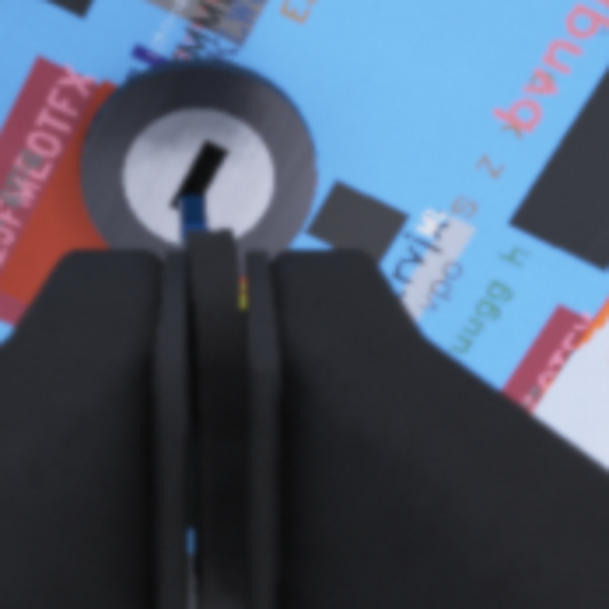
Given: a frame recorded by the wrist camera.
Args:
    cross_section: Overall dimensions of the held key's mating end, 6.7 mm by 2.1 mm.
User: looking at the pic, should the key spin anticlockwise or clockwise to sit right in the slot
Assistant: clockwise
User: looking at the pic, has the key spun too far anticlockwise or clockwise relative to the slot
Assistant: anticlockwise
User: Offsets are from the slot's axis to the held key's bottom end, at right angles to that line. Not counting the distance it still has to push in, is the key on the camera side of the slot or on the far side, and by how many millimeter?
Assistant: On the camera side, 1 mm.
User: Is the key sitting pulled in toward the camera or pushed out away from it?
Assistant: Pulled in toward the camera, 1 mm.
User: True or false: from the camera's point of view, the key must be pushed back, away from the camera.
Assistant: True
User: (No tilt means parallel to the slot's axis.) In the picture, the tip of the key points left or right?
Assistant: left
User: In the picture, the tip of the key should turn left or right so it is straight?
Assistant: right
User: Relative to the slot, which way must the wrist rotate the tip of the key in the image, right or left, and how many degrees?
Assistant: Right, 3 degrees
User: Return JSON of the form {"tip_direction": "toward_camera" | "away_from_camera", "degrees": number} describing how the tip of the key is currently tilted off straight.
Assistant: {"tip_direction": "toward_camera", "degrees": 2}
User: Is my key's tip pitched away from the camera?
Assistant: No.
